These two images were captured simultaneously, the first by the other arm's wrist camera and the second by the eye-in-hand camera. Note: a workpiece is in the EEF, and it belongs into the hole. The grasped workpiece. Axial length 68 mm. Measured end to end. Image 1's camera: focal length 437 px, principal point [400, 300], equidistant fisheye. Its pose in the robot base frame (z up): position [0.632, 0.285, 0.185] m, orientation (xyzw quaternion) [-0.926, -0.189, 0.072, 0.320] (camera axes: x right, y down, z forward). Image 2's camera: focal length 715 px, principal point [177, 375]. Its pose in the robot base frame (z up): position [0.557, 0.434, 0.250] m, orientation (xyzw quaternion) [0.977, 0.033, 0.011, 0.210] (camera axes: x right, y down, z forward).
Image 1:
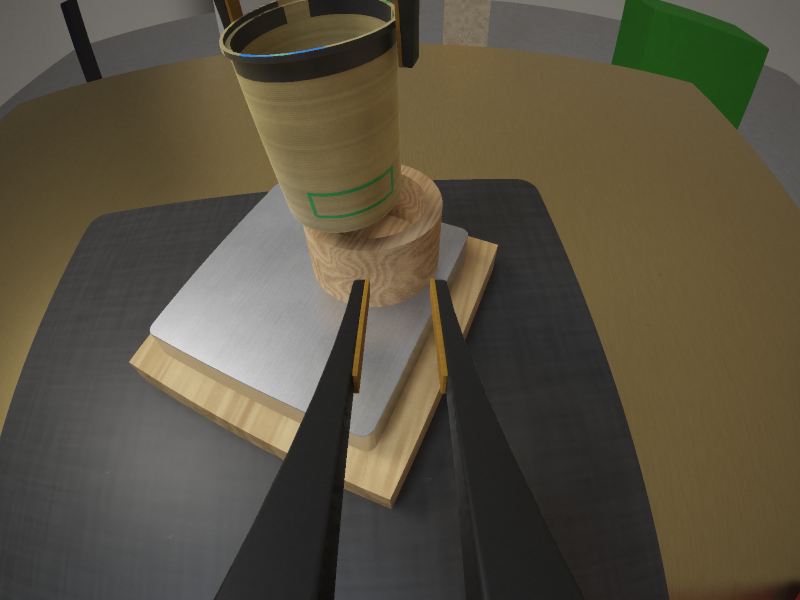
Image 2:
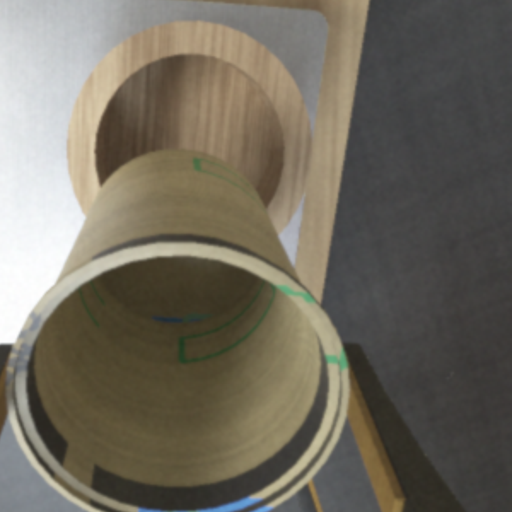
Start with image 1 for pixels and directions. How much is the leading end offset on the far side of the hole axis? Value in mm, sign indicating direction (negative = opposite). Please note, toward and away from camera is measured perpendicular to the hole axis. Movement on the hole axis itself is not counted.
-13
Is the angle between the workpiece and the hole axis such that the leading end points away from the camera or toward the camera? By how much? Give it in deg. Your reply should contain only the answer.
away, 6 degrees
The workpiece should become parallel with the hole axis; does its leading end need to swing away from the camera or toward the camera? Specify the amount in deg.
toward, 6 degrees
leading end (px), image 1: [343, 189]
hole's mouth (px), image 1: [371, 200]
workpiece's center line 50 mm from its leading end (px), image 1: [319, 69]
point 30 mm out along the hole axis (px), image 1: [366, 139]
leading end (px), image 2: [177, 242]
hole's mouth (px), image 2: [189, 157]
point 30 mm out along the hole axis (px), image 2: [192, 177]
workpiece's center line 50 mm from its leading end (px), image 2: [177, 347]
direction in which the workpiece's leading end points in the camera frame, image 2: [0.00, -0.51, 0.86]
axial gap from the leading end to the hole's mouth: 17 mm
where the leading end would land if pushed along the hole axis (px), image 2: [177, 225]
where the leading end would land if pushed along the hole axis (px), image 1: [348, 224]
